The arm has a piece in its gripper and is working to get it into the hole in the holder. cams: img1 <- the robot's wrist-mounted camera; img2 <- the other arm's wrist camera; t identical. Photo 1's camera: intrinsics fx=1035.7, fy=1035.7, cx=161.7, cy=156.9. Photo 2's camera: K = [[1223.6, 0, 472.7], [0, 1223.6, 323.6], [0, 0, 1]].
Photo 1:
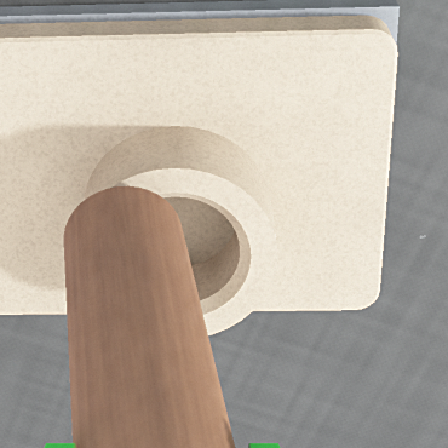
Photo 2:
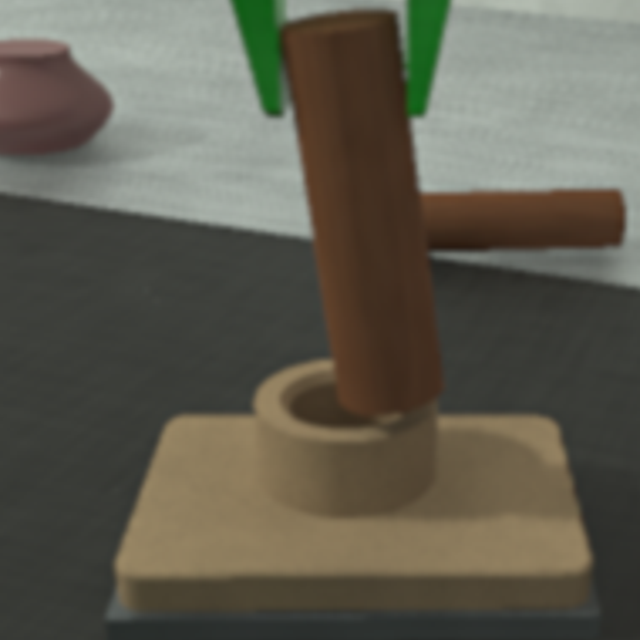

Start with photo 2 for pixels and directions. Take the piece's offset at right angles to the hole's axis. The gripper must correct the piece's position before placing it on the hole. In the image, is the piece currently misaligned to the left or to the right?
To the right

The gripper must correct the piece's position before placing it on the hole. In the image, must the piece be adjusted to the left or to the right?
To the left

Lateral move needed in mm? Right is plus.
-9.1 mm

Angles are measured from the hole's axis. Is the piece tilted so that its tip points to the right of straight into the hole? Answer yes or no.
yes

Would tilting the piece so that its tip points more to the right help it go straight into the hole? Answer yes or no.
no

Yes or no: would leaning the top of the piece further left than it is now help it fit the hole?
no

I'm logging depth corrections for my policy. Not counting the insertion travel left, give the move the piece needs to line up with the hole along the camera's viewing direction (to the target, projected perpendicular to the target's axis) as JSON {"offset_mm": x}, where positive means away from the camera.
{"offset_mm": 8.2}

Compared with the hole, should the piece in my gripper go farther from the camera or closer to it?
It should go farther from the camera.
